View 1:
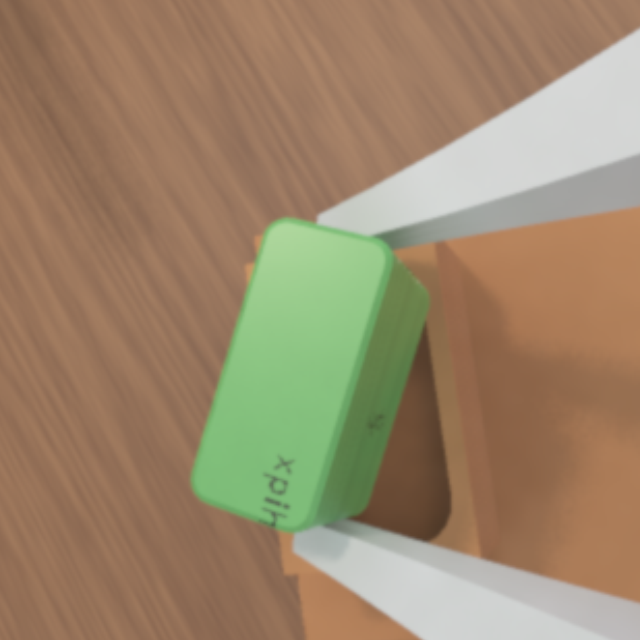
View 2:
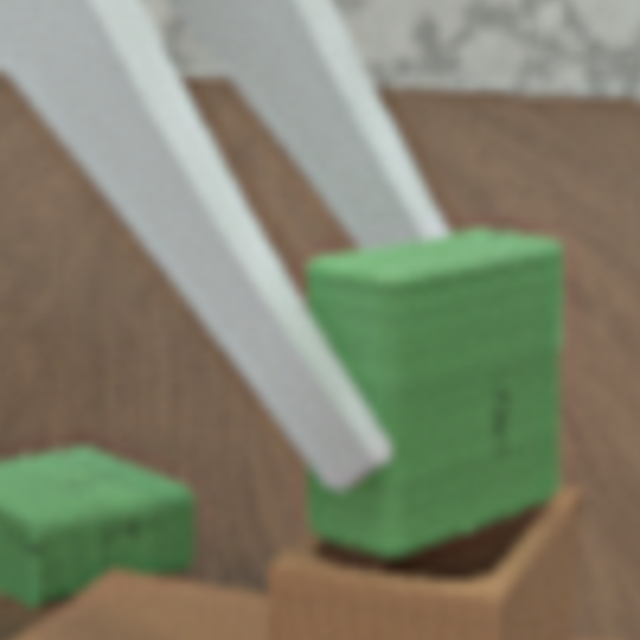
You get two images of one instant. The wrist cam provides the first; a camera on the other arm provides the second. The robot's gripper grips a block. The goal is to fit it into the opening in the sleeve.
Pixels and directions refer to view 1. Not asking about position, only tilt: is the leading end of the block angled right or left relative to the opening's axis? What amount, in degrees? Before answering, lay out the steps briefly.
Leading end at [347, 389]
30 mm back along its center line: [295, 375]
If it were straight, that would be at [287, 381]
The difference has a component of 8.5 px right
At about 8.26 px/mm, that's 8.5 / 8.26 = 1.0 mm
Its back end leans asin(1.0 / 30) = 2° that way, so its leading end points left
Answer: 2° left
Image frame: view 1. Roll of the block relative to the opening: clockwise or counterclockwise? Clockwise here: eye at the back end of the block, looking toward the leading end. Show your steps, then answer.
Across its leading end, its midline runs from [313, 498] to [381, 279]
Matched to the opening, that would run from [362, 504] to [332, 277]
So it's rolled about 25° clockwise
Answer: clockwise
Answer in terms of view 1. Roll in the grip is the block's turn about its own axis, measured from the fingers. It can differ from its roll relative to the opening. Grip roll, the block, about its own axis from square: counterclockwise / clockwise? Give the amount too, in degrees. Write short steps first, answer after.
Across its leading end, its midline runs from [313, 498] to [381, 279]
Square in the fingers, that would run from [338, 504] to [356, 276]
So it's rolled about 13° clockwise
Answer: 13° clockwise
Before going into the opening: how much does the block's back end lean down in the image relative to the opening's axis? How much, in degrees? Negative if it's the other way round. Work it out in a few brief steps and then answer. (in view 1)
Leading end at [347, 389]
30 mm back along its center line: [295, 375]
If it were straight, that would be at [287, 381]
The difference has a component of 5.9 px up in the image
At about 8.5 px/mm, that's 5.9 / 8.5 = 0.7 mm
Its back end leans asin(0.7 / 30) = 1° that way, so its leading end points down in the image
Answer: -1
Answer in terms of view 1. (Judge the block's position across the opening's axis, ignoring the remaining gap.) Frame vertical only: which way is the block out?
Toward the top
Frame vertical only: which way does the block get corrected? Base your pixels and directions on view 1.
Toward the bottom
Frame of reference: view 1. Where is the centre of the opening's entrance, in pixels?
[356, 404]
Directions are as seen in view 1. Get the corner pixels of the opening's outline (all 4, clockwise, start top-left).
[263, 278], [415, 248], [458, 544], [299, 555]
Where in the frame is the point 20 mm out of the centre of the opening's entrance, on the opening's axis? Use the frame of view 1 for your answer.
[320, 402]
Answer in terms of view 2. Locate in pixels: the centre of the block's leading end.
[437, 515]
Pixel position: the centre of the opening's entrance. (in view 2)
[437, 526]
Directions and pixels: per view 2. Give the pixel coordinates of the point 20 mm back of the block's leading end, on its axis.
[438, 362]
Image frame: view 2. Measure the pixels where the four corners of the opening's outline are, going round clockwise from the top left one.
[298, 562], [399, 473], [559, 493], [483, 588]
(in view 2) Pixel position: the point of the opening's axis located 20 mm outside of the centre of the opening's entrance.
[444, 374]
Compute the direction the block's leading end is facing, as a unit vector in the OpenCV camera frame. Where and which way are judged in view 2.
[-0.04, 0.98, 0.17]
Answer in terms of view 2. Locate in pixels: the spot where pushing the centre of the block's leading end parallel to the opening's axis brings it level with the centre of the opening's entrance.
[436, 531]
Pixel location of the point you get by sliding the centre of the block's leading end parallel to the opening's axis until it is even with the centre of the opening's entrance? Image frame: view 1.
[350, 390]
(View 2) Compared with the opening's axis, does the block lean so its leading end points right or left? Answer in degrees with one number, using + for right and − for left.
2
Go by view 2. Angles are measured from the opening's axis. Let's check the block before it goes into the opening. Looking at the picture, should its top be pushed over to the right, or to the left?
Right
